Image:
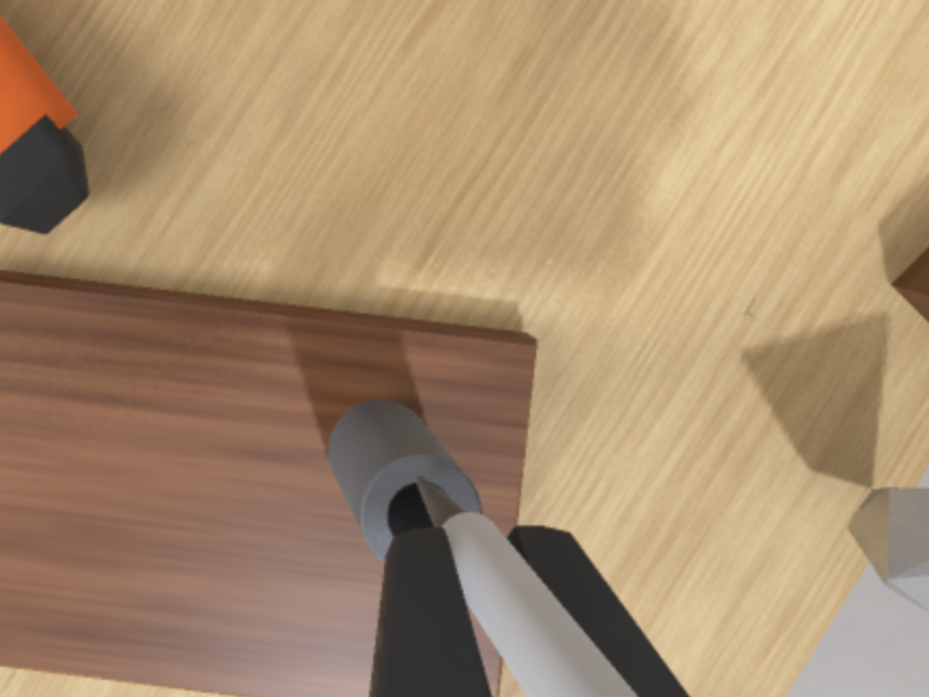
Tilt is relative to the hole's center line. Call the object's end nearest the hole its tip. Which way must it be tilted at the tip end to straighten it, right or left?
right
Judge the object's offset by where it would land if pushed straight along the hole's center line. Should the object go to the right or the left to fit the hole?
It should go to the right.
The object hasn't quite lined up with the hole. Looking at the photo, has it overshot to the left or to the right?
It has overshot to the left.
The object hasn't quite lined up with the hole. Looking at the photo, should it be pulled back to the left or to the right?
It should be pulled back to the right.
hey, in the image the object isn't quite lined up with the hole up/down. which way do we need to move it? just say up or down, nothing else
down
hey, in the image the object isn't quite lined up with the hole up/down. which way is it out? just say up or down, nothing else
up
